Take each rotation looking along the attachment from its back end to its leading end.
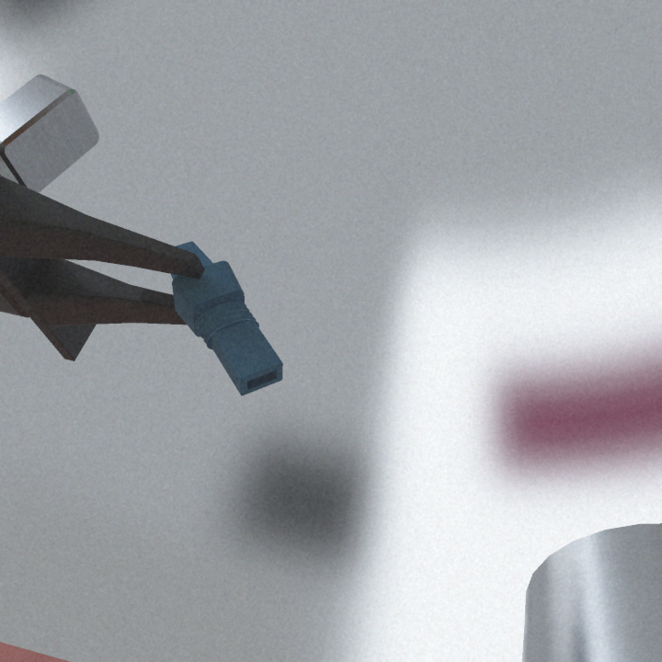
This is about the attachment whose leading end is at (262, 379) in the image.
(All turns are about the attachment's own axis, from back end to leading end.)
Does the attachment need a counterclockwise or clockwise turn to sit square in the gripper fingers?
clockwise

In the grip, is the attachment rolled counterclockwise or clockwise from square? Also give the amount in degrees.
15° counterclockwise
